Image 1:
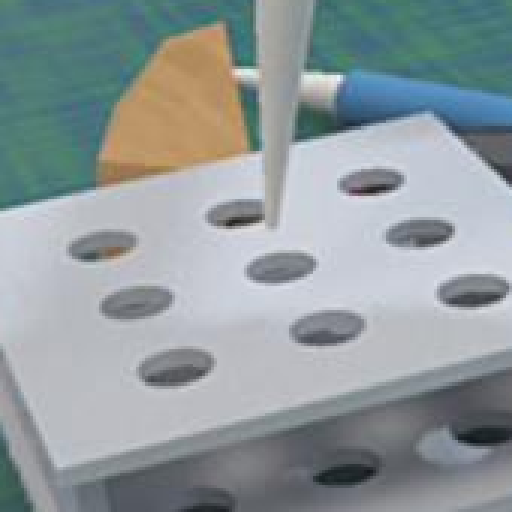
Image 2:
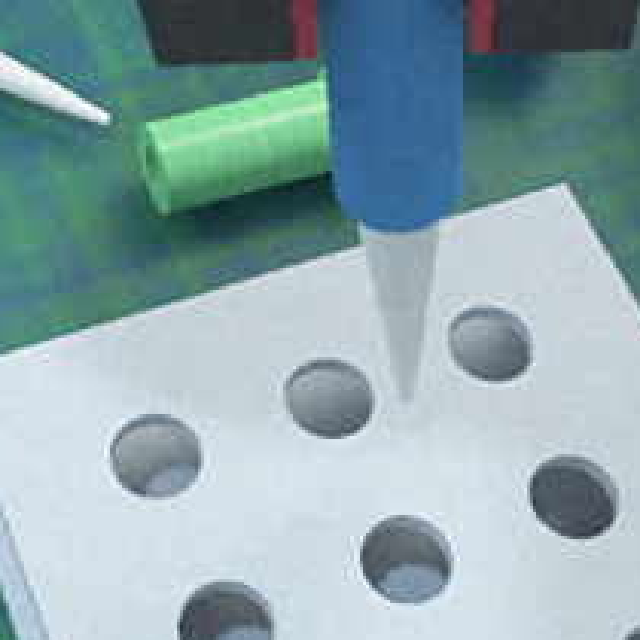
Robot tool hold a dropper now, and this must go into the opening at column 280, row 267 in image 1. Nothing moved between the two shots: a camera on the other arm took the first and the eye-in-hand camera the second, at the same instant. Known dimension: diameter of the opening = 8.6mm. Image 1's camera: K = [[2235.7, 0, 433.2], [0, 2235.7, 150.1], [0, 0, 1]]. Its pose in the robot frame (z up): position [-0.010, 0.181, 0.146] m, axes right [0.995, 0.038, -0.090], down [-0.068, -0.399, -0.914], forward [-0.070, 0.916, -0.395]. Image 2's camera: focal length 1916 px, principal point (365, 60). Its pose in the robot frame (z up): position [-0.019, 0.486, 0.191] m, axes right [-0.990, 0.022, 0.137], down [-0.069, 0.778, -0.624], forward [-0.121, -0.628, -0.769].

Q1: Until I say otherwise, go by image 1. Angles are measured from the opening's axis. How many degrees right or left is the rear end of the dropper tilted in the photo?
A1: 10° right.
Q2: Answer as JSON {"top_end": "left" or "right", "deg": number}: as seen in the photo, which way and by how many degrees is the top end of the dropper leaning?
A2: {"top_end": "right", "deg": 10}
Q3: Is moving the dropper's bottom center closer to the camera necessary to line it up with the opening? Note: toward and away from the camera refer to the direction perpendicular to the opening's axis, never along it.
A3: no
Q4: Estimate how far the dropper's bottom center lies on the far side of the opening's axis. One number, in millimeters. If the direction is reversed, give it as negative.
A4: -10.8
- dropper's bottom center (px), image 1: (271, 226)
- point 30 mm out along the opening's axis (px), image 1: (249, 26)
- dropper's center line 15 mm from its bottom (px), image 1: (278, 101)
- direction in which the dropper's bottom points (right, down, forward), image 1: [-0.08, 0.91, 0.40]
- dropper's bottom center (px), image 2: (406, 396)
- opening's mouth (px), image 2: (406, 559)
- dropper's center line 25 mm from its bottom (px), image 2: (400, 240)
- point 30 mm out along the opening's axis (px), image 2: (466, 395)
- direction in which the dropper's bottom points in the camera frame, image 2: [0.04, 0.63, 0.78]
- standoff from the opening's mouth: 10.3 mm
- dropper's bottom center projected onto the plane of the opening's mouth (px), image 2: (389, 450)
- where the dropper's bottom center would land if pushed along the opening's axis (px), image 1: (282, 309)
